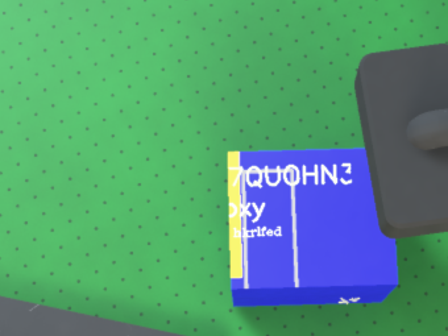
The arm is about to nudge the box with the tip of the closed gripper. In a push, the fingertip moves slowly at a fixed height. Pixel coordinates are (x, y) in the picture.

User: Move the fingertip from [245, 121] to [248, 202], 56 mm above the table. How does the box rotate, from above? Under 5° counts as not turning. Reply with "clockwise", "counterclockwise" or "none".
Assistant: counterclockwise
